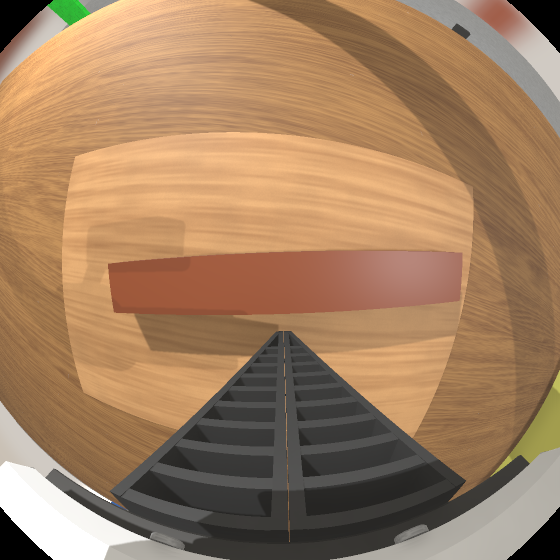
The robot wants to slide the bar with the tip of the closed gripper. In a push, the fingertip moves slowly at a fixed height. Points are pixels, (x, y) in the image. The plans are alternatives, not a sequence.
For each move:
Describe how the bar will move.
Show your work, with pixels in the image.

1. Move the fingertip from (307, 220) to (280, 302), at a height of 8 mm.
Center of mass: (289, 280)
Looking along the push, its line passes 1 mm right of the center of mass.
That leaves almost no lever to turn it.
Answer: It slides along with almost no turn.

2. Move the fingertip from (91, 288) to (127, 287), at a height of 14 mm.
Center of mass: (289, 280)
The line of the push goes through the center of mass.
That leaves almost no lever to turn it.
Answer: It slides along with almost no turn.

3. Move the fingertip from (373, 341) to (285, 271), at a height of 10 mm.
Center of mass: (289, 280)
Looking along the push, its line passes 3 mm right of the center of mass.
The fingertip meets that side 50° from head-on, so it slides along it, and the force ends up right of the center of mass.
That turns it counterclockwise.
Answer: It slides, and turns counterclockwise by about 10° (seen from above).
